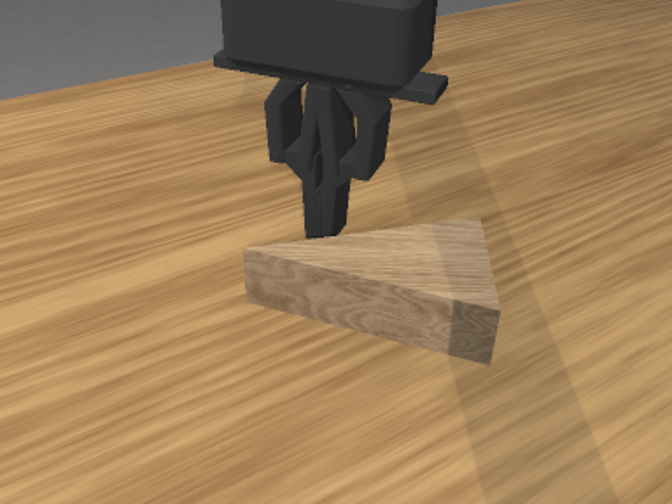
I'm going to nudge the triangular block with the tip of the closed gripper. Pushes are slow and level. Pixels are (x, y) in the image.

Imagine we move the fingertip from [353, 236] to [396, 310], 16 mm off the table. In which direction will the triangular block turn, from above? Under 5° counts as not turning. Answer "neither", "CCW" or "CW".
CCW

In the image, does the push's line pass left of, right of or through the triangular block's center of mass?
Left of it

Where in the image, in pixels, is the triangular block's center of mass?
[404, 282]

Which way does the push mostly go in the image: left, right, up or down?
down
